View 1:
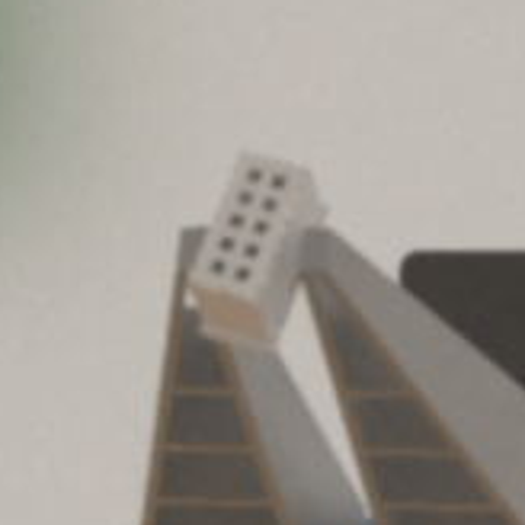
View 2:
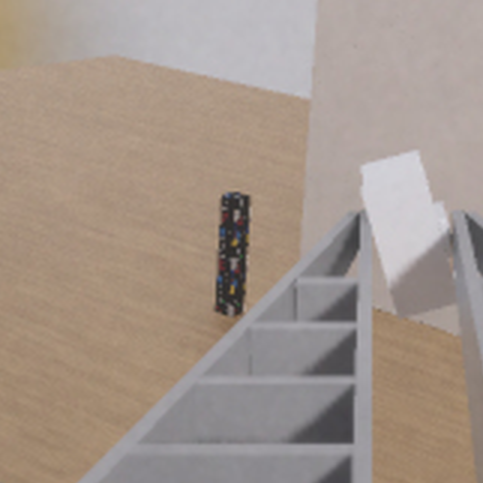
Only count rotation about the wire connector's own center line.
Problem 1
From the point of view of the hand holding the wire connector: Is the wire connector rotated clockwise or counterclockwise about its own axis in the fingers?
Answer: Counterclockwise
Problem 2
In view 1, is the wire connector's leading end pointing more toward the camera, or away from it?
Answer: Toward
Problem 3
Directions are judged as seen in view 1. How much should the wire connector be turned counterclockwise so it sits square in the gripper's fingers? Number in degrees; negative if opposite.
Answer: 15
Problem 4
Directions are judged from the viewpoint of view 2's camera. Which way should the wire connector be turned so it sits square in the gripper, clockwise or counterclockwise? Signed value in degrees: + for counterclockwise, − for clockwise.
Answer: -15
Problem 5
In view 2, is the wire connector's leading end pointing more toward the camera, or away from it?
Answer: Away
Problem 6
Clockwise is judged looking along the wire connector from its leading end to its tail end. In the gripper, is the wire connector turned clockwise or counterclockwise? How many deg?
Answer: Clockwise, 15°
